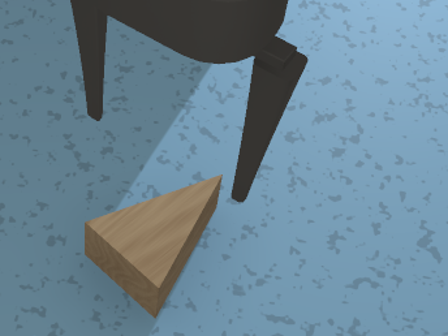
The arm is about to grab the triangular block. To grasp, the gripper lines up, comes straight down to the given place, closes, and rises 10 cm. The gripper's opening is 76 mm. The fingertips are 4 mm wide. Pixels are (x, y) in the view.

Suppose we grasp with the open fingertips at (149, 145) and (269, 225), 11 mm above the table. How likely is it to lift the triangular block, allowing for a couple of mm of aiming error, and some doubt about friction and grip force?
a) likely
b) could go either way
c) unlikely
b
